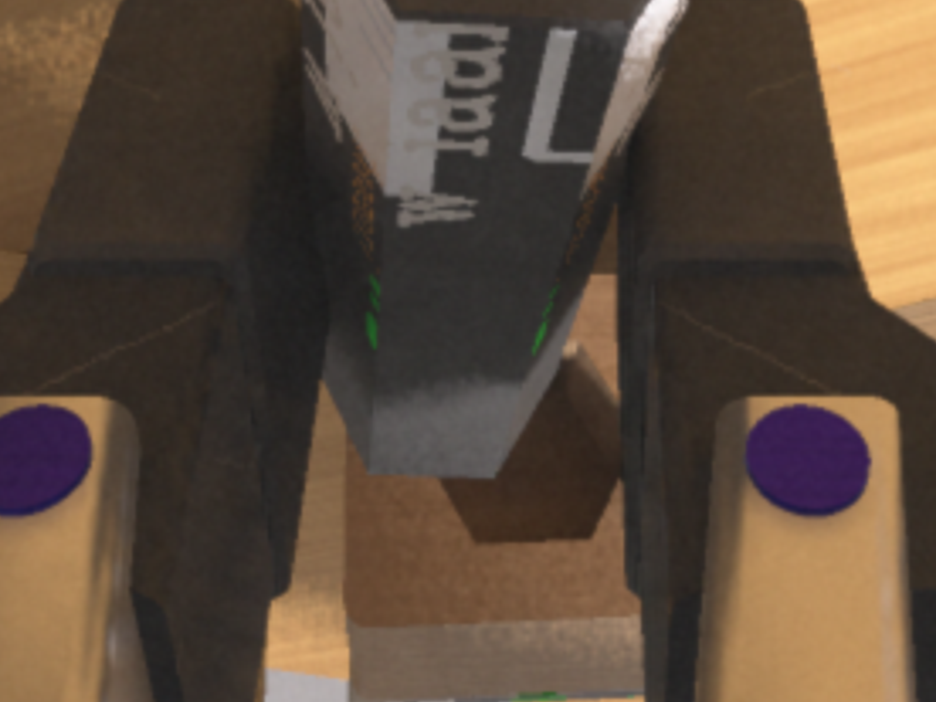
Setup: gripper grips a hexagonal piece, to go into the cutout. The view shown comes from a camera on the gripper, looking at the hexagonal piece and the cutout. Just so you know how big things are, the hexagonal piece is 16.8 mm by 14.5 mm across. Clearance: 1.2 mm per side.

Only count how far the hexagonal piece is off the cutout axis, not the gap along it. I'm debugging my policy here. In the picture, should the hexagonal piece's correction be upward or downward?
Upward
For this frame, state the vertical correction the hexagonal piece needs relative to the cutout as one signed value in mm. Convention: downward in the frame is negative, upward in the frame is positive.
+3.7 mm
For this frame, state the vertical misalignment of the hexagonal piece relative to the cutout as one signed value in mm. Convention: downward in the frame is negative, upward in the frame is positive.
-3.7 mm
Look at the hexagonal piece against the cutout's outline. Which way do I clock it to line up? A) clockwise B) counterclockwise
B
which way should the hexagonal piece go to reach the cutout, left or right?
right
